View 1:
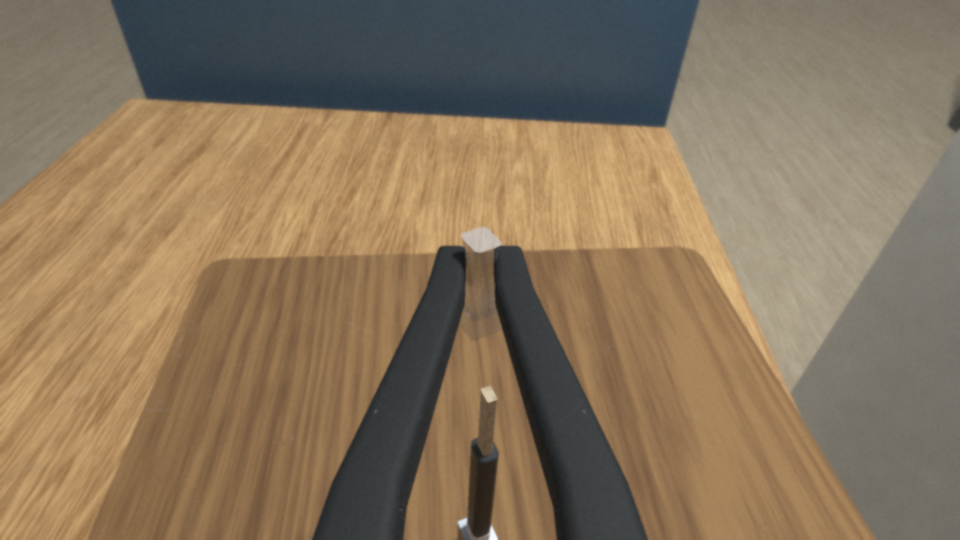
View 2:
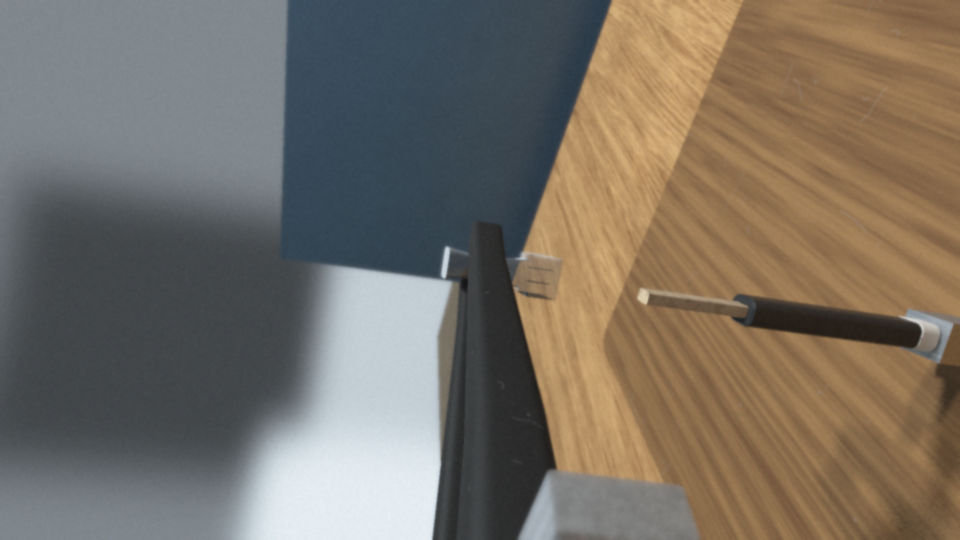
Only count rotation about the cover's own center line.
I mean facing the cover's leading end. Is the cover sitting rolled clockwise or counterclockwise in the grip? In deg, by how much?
31 deg clockwise
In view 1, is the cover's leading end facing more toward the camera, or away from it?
away
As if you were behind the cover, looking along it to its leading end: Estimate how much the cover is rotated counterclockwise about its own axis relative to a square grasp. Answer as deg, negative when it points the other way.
31
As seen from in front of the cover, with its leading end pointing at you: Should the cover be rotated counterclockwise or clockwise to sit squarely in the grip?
counterclockwise
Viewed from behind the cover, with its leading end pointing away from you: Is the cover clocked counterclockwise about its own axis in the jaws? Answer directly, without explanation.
yes
